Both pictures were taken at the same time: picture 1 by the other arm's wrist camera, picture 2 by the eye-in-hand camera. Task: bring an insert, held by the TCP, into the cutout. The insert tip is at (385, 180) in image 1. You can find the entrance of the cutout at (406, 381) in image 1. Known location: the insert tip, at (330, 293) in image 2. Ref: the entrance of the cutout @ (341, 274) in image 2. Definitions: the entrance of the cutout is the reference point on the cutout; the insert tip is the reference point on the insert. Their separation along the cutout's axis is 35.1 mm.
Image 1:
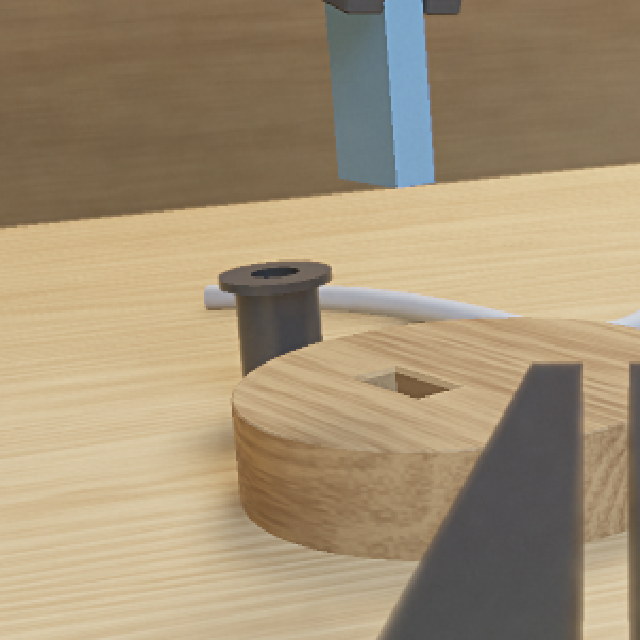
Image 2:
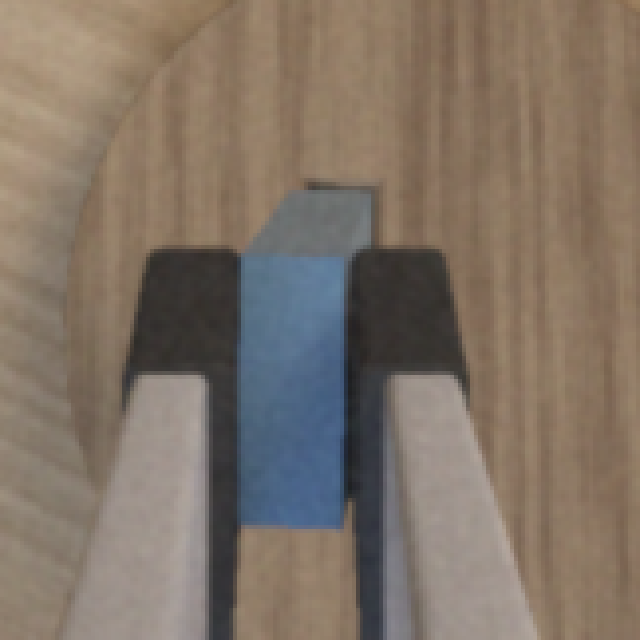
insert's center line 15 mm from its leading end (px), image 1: (379, 93)
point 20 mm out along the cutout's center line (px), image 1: (398, 270)
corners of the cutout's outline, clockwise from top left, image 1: (357, 377), (394, 367), (456, 386), (418, 397)
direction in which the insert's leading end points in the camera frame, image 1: [0.04, 0.97, 0.23]
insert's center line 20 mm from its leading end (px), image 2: (312, 337)
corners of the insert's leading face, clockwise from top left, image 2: (291, 188), (371, 190), (370, 400), (288, 397)
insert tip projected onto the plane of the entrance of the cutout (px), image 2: (354, 236)
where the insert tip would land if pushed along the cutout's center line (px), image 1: (400, 375)
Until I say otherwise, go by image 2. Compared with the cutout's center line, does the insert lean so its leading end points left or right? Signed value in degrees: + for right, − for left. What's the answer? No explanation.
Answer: 0
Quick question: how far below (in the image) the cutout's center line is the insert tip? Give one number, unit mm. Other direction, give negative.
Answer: -4.0
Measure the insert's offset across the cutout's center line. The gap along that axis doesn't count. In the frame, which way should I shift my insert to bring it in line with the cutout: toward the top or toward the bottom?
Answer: bottom
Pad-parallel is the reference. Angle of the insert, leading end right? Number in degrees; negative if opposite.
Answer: 5
